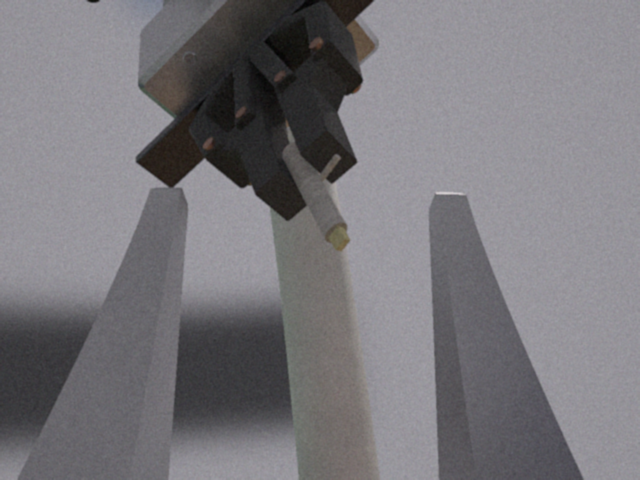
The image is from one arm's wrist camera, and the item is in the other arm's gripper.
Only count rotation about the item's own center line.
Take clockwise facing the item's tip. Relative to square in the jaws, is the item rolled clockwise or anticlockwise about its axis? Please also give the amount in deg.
Anticlockwise, 16 degrees
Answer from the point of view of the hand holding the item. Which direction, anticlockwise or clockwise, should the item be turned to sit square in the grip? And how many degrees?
Anticlockwise, 16 degrees
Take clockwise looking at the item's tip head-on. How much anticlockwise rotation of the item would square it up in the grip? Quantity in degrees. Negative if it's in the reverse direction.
-16
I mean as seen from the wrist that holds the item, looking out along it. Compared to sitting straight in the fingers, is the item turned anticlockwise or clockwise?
Clockwise
